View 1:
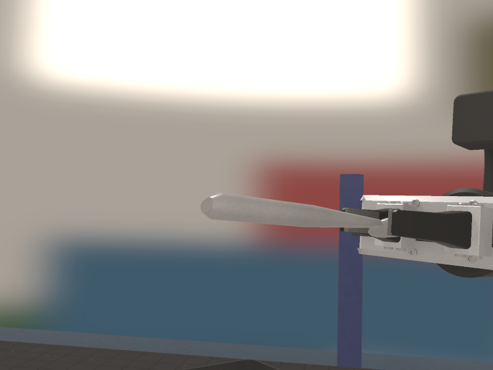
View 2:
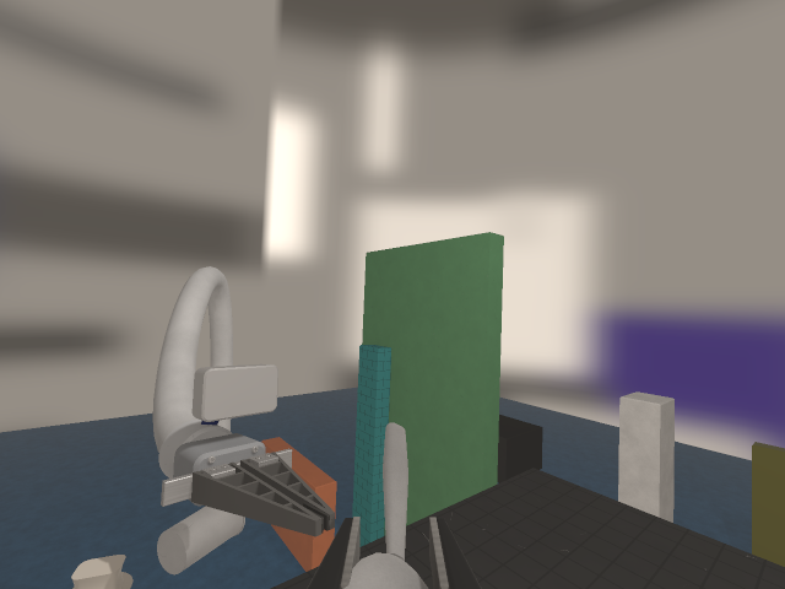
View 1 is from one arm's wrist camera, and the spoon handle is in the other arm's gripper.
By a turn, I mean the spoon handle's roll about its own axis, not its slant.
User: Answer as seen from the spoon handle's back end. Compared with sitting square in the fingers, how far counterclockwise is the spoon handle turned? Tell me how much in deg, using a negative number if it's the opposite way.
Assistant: -26

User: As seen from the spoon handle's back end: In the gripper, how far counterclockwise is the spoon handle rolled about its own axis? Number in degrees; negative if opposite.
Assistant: -26

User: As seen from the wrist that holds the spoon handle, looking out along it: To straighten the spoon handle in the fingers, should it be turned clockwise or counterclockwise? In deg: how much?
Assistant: counterclockwise, 26 degrees
